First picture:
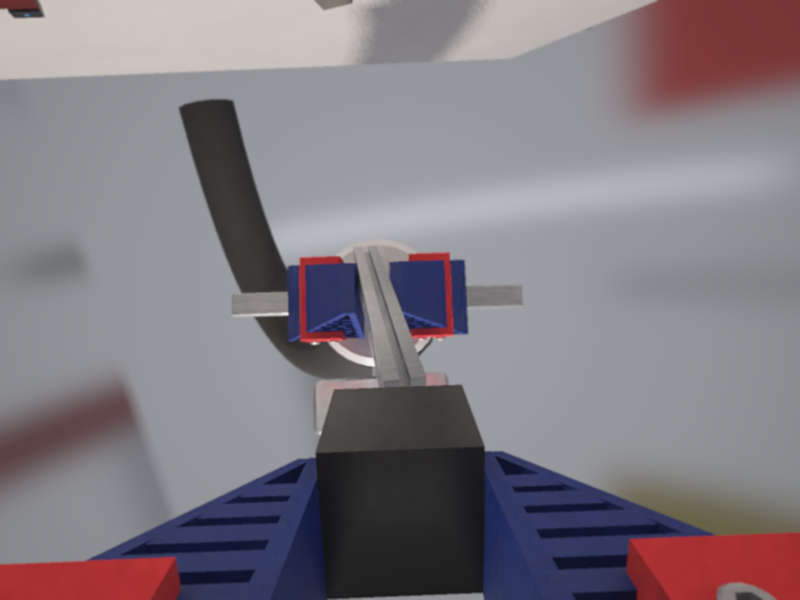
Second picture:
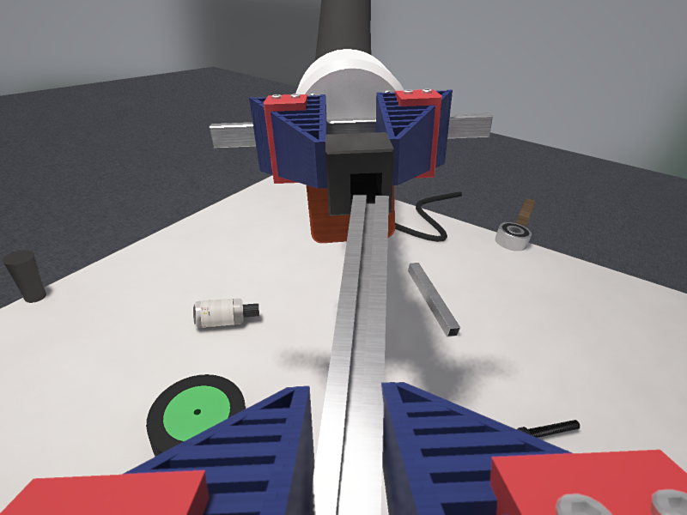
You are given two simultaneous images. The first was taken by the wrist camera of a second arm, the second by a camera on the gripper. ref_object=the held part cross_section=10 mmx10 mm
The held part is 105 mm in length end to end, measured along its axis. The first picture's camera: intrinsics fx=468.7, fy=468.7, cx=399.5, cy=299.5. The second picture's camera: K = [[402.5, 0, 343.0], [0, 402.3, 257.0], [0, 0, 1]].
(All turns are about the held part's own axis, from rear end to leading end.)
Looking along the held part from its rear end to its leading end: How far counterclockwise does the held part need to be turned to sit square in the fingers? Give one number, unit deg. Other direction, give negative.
-1
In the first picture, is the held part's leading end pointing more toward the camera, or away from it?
Toward
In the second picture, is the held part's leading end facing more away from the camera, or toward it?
Away
